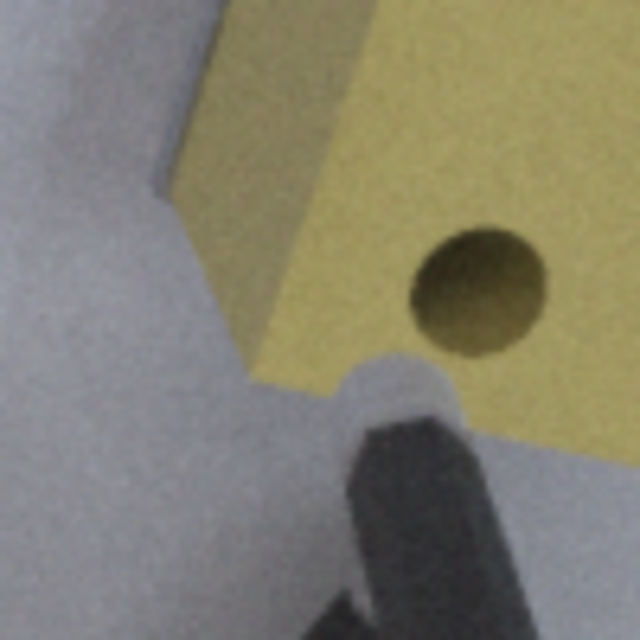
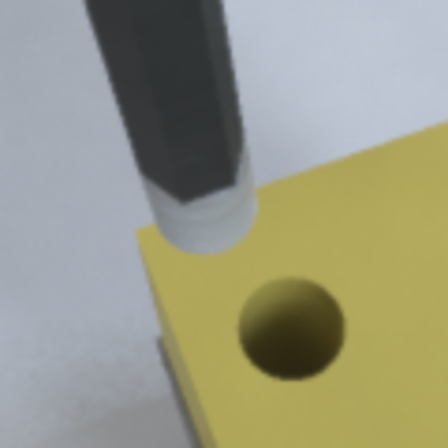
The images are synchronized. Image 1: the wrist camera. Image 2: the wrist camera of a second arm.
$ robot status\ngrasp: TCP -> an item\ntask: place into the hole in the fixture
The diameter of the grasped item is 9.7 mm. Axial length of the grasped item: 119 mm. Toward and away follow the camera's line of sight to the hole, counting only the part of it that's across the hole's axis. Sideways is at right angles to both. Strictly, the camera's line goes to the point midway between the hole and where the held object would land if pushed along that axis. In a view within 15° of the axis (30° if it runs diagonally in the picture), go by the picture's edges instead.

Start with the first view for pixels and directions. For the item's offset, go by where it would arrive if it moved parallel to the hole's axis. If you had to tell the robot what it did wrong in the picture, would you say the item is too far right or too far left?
I'd say it's too far left.

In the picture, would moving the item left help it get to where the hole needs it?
No

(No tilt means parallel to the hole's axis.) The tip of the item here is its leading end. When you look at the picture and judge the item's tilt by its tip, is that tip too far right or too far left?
The tip is too far right.
